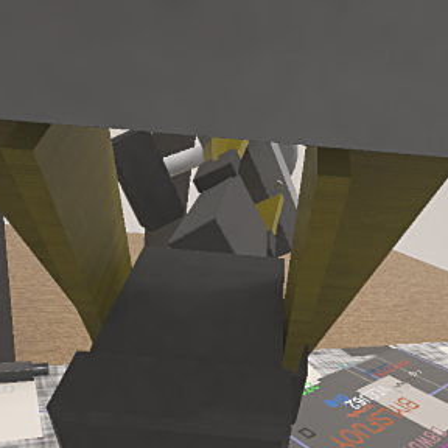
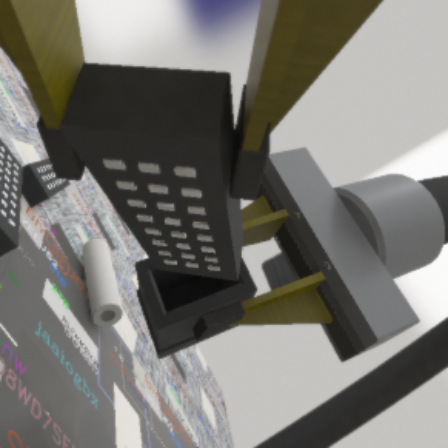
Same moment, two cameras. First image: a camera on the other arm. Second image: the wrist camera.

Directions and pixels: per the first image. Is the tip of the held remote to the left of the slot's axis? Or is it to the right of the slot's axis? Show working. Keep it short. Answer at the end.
Tip at (218, 277), slot at (213, 335)
Gap along the axis ≈ 32.4 mm
Pushed straight in, it lands at (205, 334)
Its miss has a component of 7.6 px to the left
Scale that way ≈ 3.42 px/mm
Offset = 7.6 / 3.42 = 2.2 mm
Answer: left
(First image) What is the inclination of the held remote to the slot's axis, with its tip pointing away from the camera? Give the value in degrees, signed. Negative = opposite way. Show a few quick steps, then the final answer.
Tip at (218, 277)
50 mm back along its center line: (228, 238)
If it were straight, that would be at (232, 217)
The difference has a component of 20.4 px further from the camera
At about 2.18 px/mm, that's 20.4 / 2.18 = 9.4 mm
Its rear end leans asin(9.4 / 50) = 11° that way, so its tip points nearer to the camera
Answer: -11
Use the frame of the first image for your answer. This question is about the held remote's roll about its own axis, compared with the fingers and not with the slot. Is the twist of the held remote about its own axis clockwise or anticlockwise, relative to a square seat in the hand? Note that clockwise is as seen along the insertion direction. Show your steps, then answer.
Across its tip, its midline runs from (196, 289) to (241, 265)
Square in the fingers, that would run from (195, 288) to (242, 267)
So it's rolled about 4° clockwise
Answer: clockwise
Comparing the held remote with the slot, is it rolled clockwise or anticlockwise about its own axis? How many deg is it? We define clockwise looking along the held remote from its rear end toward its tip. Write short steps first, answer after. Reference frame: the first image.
Across its tip, its midline runs from (196, 289) to (241, 265)
Matched to the slot, that would run from (192, 275) to (244, 280)
So it's rolled about 33° clockwise
Answer: 33 degrees clockwise
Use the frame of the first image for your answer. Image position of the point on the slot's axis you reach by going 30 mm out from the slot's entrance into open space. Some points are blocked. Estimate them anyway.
(224, 282)
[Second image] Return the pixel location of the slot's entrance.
(195, 275)
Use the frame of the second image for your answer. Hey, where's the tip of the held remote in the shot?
(200, 254)
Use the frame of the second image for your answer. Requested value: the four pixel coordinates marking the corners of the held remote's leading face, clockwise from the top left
(166, 230), (242, 240), (237, 280), (158, 268)
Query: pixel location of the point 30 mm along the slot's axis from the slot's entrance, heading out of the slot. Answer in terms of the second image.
(198, 252)
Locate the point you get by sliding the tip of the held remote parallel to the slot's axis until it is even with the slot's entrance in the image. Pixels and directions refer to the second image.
(197, 279)
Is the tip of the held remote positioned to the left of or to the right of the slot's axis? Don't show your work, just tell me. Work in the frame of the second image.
right
